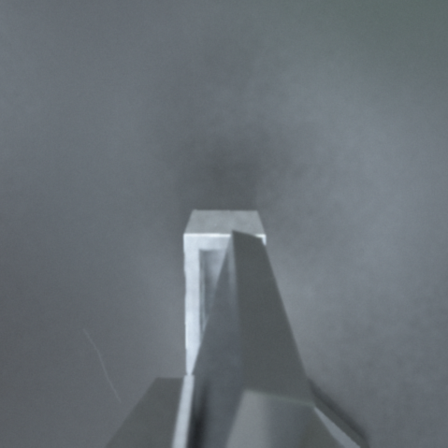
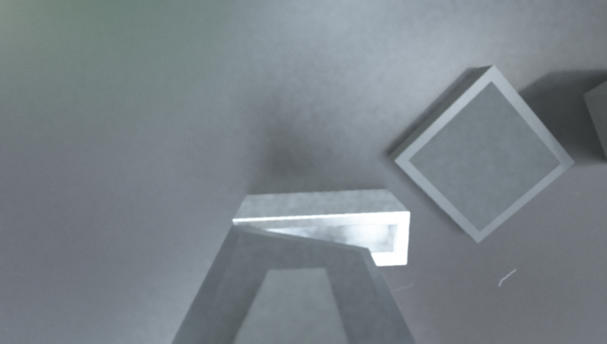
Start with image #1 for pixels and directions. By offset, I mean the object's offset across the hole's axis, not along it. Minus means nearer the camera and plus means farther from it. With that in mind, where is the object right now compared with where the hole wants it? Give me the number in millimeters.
-10.4 mm
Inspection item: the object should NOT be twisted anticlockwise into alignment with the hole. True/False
False
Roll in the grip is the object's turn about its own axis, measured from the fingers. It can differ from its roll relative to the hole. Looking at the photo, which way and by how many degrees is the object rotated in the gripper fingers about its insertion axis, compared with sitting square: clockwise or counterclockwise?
clockwise, 14°
